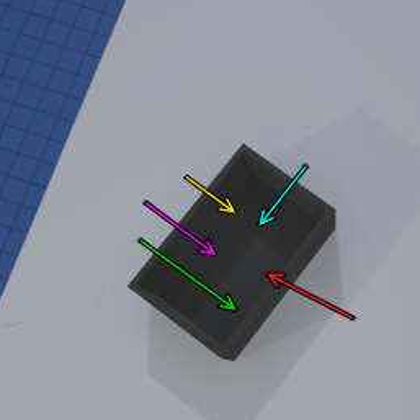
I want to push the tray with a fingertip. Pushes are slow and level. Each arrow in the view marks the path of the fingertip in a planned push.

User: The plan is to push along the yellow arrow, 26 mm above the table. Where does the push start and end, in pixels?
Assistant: From (186, 177) to (233, 211)

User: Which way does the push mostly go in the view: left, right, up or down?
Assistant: right

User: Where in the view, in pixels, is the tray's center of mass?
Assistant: (239, 256)

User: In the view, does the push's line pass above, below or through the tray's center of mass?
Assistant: Above it

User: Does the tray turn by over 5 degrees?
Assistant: Yes.
